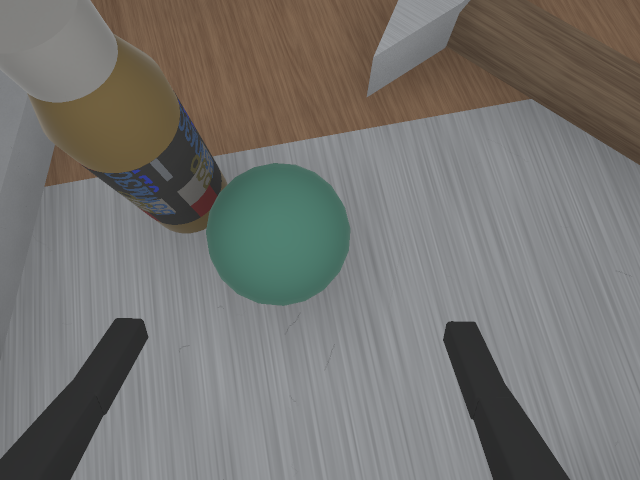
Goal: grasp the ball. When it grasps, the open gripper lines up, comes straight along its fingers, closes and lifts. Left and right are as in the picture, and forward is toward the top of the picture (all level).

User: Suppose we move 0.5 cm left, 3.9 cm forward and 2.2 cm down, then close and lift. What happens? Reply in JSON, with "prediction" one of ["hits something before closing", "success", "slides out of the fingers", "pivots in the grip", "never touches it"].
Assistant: {"prediction": "success"}

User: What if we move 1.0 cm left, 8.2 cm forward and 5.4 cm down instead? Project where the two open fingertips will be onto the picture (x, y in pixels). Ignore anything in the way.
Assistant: (190, 170) and (379, 170)
